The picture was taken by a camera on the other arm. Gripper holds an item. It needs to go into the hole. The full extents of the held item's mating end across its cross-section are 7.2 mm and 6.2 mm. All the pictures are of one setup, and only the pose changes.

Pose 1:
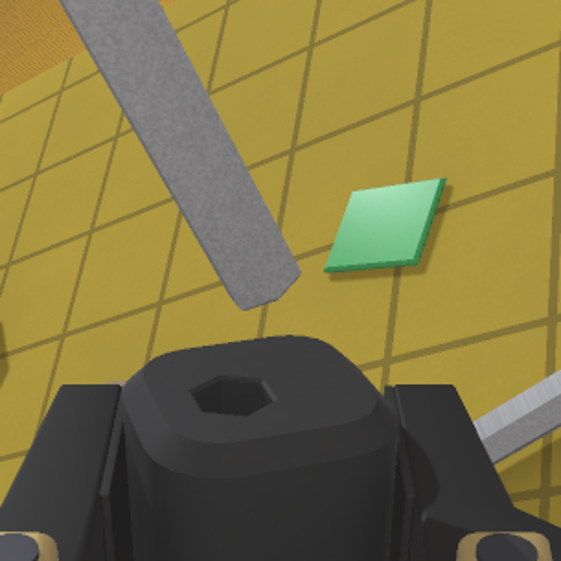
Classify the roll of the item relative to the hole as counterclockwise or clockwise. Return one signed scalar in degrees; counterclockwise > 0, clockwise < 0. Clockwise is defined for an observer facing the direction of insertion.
0
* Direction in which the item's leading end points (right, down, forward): [0.44, 0.71, 0.55]
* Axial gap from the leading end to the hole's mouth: 8.5 mm

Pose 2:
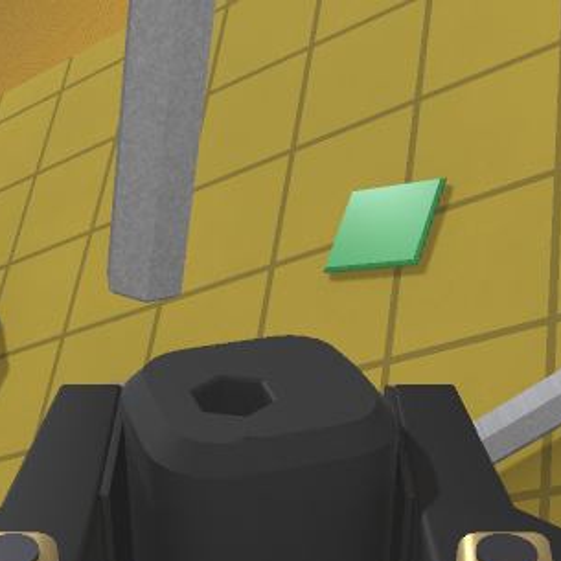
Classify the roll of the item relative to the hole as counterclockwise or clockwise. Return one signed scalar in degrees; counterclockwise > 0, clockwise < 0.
-9
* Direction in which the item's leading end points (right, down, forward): [-0.14, 0.83, 0.53]
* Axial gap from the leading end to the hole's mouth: 9.0 mm

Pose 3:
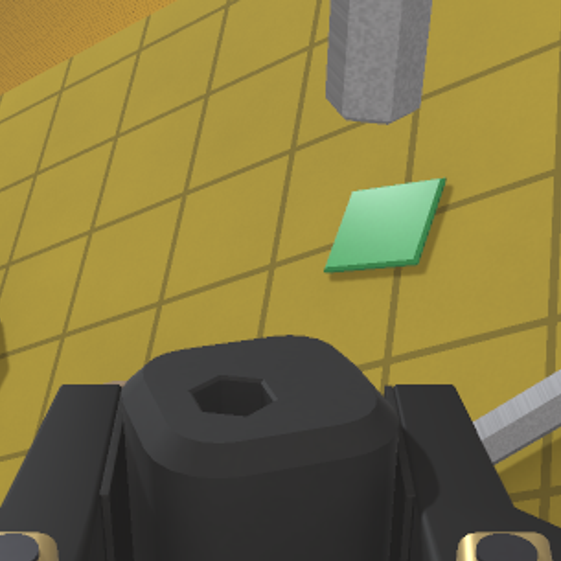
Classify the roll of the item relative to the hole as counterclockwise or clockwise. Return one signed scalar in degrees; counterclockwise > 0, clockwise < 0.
-1
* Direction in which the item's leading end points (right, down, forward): [-0.02, 0.76, 0.65]
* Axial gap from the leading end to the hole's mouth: 26.0 mm

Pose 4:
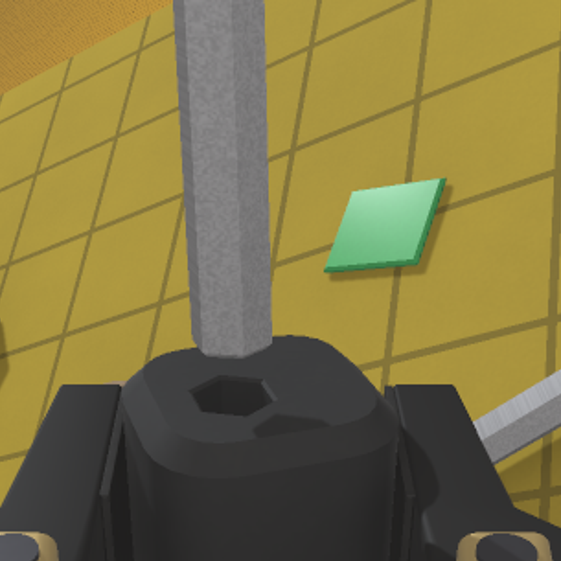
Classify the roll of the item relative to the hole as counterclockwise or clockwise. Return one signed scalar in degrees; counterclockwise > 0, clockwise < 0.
0
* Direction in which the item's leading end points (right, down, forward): [0.03, 0.89, 0.45]
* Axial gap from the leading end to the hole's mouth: 4.7 mm

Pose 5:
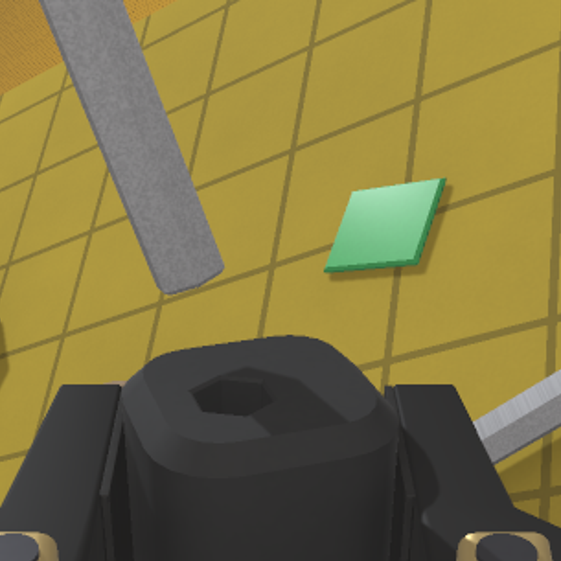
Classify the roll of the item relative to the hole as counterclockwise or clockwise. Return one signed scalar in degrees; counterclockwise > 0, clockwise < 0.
0
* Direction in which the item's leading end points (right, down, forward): [0.34, 0.85, 0.39]
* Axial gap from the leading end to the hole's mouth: 6.4 mm

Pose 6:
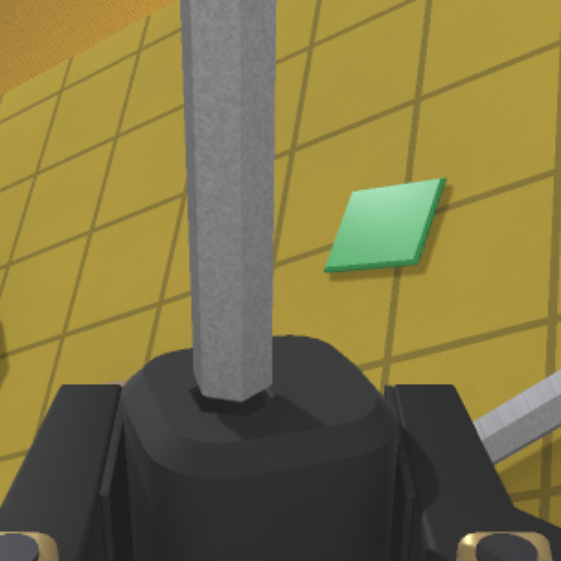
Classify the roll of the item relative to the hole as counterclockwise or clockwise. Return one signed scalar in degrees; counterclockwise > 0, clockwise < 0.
-3
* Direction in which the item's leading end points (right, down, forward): [0.00, 0.80, 0.60]
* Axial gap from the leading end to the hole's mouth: 1.2 mm

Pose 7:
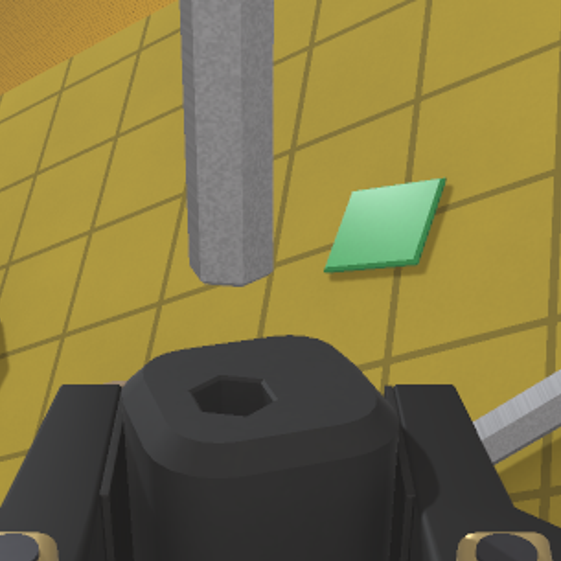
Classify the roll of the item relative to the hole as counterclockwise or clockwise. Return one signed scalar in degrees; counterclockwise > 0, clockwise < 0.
0
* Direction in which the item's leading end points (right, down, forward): [0.00, 0.85, 0.53]
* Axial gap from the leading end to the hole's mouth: 11.6 mm
